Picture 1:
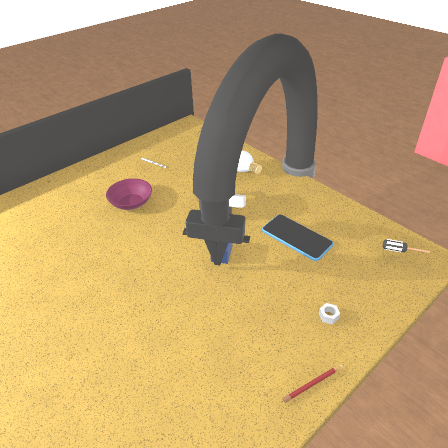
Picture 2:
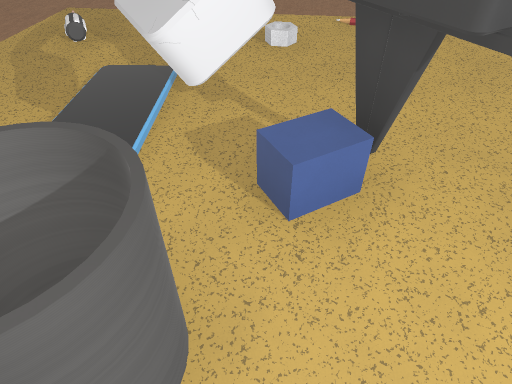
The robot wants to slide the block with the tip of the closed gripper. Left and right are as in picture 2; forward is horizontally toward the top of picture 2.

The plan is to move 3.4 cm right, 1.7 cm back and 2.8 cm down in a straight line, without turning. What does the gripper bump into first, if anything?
The table
